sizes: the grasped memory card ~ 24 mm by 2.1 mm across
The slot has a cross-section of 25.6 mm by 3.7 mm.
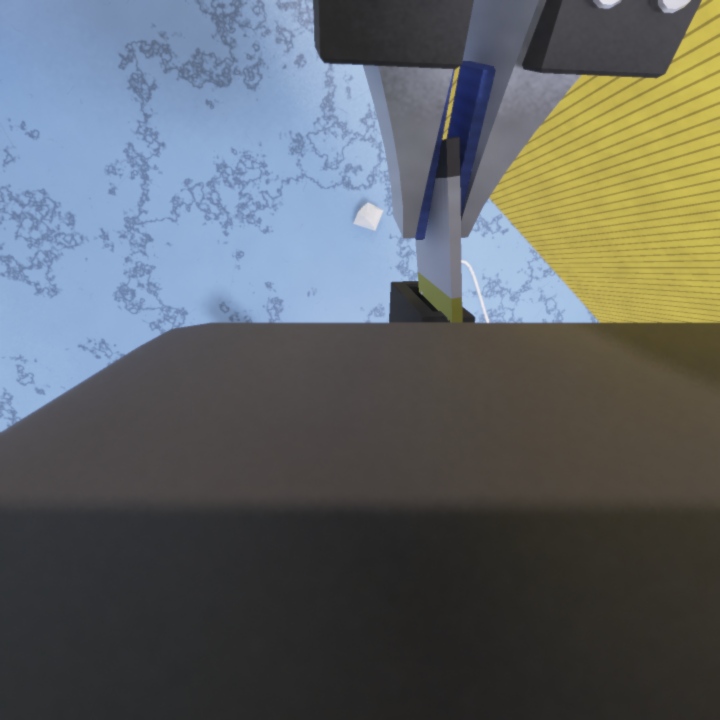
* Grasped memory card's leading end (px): (437, 305)
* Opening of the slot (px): (426, 295)
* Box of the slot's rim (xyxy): [408, 284, 450, 310]
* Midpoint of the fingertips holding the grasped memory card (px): (428, 229)
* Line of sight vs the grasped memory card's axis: 70°
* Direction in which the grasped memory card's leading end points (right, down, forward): [0.15, 0.89, 0.44]
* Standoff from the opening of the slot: 1.9 mm
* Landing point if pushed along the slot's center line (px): (437, 313)

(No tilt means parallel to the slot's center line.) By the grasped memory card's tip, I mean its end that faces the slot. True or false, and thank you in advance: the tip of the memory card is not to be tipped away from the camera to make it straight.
True

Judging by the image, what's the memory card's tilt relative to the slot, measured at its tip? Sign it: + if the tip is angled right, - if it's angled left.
8°

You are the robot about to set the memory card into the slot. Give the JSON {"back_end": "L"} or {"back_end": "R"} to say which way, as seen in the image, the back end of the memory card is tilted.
{"back_end": "L"}

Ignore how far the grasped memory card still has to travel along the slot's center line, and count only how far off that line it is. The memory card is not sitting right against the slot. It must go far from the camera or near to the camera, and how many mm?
Far from the camera, by 15.0 mm.

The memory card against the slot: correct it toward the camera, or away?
away

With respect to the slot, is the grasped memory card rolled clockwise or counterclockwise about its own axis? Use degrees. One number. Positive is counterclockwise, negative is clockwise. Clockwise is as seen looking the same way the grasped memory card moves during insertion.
0
